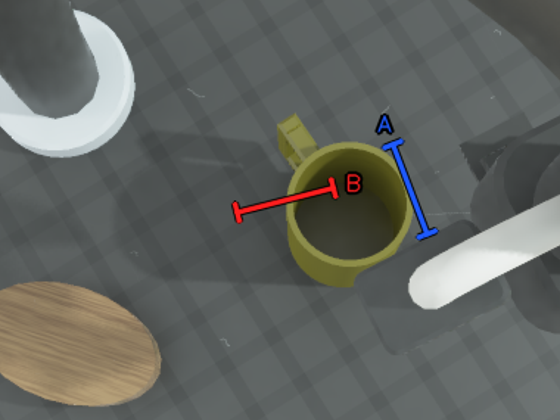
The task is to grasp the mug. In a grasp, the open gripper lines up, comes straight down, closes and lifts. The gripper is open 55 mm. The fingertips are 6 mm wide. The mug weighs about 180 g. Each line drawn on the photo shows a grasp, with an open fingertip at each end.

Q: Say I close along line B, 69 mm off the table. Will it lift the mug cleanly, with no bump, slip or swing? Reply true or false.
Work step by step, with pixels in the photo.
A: Open fingertips: [237, 212] and [333, 188]
Way in: clear.
The fingers overlap it by 19 mm from their tips.
Width at the pads: 11 mm
Once gripped, the pads press on it about 10° from head-on.
Weight: about 180 g
Center of mass: [339, 211], 28 mm horizontally from the middle of where it's gripped
The pads can hold that.
Answer: true
